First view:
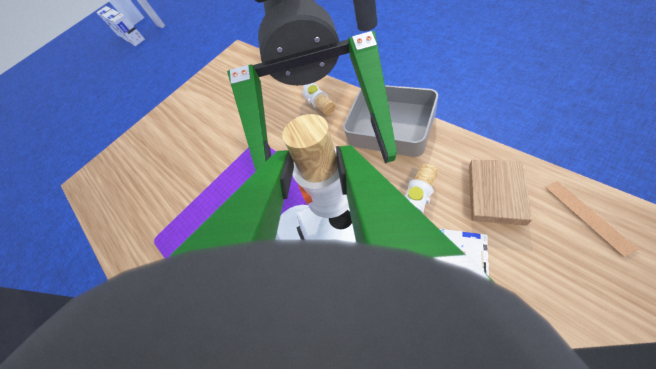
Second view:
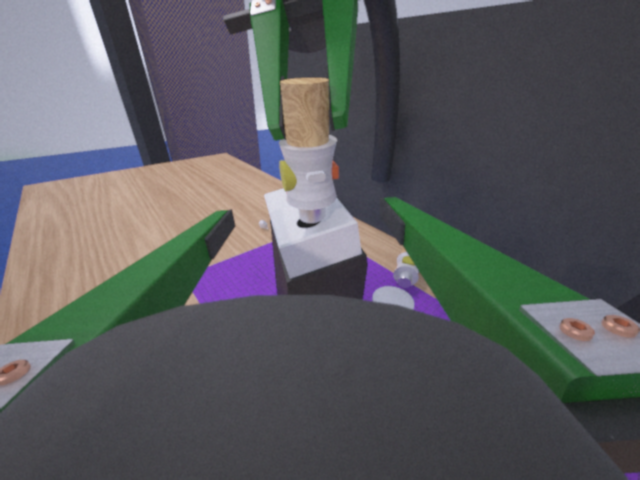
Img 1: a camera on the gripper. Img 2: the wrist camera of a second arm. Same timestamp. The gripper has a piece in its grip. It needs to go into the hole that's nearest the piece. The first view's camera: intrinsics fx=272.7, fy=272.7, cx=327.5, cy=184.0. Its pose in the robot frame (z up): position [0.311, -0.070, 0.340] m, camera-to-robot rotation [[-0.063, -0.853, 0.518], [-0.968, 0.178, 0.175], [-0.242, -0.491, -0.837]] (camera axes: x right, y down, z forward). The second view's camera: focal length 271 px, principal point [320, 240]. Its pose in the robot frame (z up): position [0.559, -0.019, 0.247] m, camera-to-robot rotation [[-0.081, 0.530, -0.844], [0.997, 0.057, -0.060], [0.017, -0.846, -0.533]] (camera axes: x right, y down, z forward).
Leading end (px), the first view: [333, 207]
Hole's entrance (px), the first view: [340, 218]
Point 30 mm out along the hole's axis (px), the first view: [340, 196]
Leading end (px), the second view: [312, 216]
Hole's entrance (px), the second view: [308, 221]
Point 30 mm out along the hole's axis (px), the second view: [298, 181]
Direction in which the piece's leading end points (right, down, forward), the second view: [0.03, 0.80, 0.59]
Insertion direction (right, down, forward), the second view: [0.19, 0.80, 0.57]
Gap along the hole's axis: 7.0 mm
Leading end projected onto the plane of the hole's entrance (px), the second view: [314, 224]
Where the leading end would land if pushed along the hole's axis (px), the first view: [334, 212]

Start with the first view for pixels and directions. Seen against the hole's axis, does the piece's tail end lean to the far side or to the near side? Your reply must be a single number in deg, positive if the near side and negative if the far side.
0

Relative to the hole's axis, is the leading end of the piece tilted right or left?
Right

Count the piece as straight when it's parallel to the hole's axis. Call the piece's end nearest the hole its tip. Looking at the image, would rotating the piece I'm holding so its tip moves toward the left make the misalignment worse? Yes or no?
No

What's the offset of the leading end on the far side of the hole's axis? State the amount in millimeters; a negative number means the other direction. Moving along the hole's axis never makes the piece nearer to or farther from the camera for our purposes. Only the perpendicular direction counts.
+5.5

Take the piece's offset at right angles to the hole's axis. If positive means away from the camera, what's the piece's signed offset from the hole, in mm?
+5.5 mm

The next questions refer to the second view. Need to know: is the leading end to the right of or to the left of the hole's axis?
Right

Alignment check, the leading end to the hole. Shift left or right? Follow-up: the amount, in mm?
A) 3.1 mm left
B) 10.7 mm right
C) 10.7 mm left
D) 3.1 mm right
A
